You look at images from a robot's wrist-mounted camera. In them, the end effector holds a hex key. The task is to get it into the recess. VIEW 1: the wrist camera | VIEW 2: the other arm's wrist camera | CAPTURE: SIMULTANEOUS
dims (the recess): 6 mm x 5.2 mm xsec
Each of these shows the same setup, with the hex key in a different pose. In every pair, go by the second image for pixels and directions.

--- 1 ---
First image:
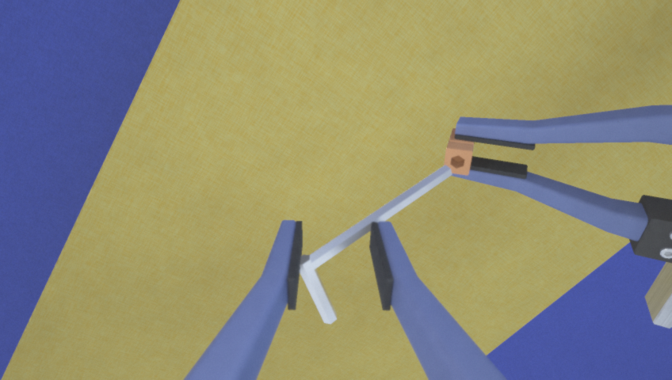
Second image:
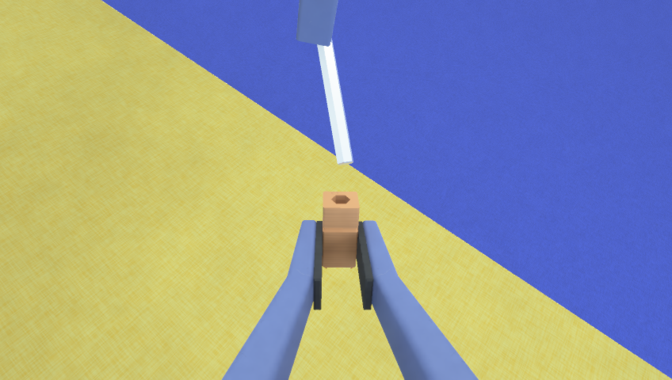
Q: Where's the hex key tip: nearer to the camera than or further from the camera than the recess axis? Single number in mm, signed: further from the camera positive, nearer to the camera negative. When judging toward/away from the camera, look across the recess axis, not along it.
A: 3
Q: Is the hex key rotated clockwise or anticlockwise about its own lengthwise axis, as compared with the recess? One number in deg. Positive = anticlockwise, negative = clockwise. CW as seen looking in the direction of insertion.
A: 18
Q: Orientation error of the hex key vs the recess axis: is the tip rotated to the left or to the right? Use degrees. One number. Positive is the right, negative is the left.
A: 12
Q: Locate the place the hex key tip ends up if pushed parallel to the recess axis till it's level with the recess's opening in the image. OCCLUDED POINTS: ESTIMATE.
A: (344, 195)

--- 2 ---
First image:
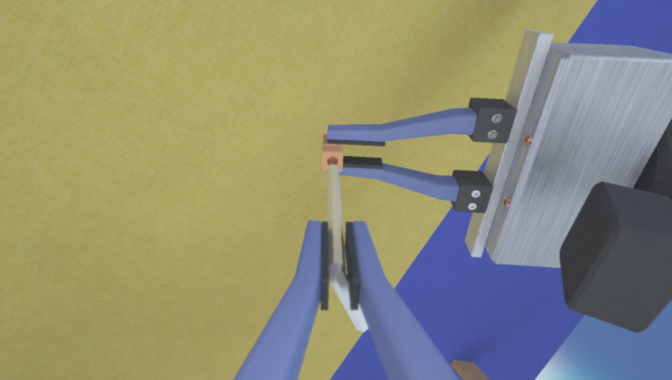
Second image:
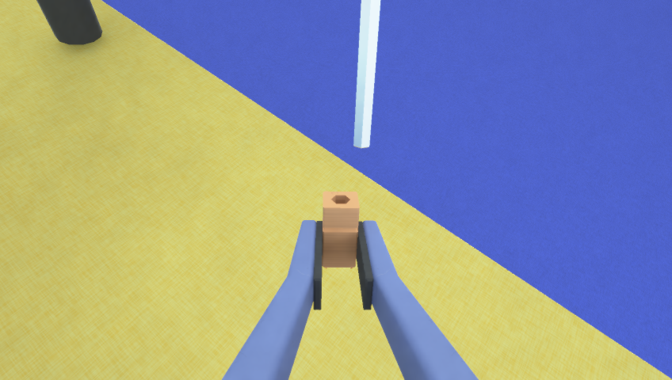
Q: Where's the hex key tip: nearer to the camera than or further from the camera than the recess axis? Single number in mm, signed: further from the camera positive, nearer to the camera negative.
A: 1
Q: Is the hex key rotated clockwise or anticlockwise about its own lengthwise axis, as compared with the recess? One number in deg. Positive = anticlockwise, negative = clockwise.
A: 23
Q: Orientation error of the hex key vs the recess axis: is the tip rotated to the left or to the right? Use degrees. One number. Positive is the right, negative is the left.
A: 0
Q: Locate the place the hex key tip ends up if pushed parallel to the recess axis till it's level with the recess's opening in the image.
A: (358, 199)

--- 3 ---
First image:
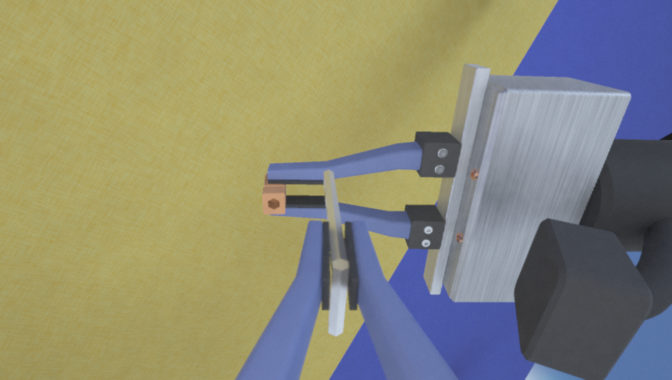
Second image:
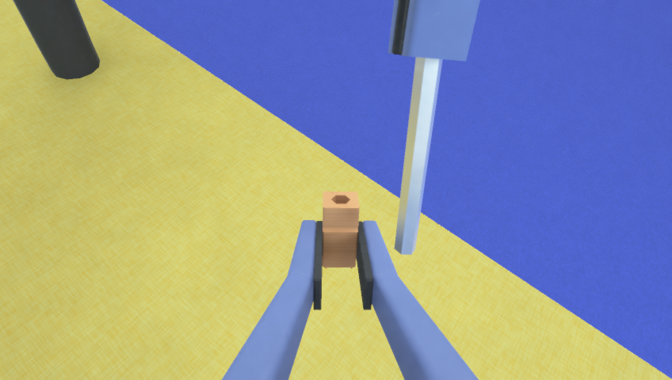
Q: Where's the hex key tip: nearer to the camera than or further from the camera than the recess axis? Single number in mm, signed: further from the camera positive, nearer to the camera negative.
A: -22
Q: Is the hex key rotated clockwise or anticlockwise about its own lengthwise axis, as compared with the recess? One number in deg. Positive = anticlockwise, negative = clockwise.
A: -1
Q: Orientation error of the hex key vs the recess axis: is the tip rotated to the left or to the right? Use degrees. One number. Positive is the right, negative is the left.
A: 1
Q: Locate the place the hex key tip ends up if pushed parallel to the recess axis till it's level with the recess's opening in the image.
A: (404, 250)

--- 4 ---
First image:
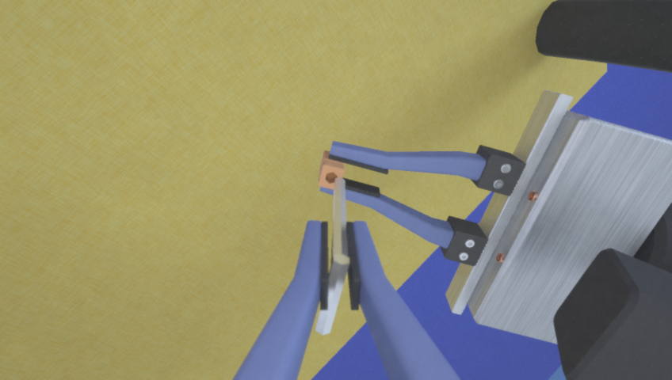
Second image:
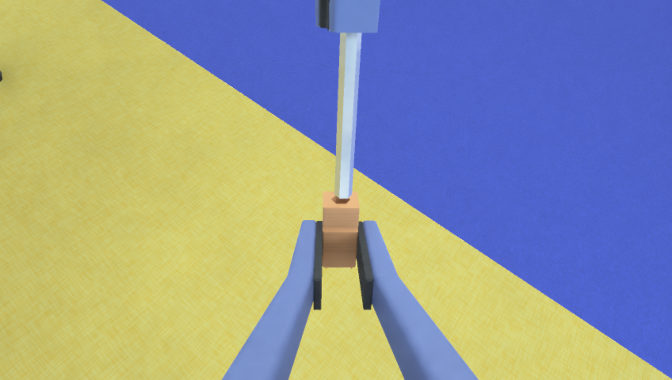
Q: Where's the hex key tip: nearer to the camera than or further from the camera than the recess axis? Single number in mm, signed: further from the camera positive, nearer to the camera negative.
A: -4
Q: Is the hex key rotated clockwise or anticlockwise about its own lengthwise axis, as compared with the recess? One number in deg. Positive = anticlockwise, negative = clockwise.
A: 2
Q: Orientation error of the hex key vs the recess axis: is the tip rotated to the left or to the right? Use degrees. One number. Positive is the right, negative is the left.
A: 0
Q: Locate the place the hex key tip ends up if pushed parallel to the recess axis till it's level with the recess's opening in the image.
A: (342, 205)
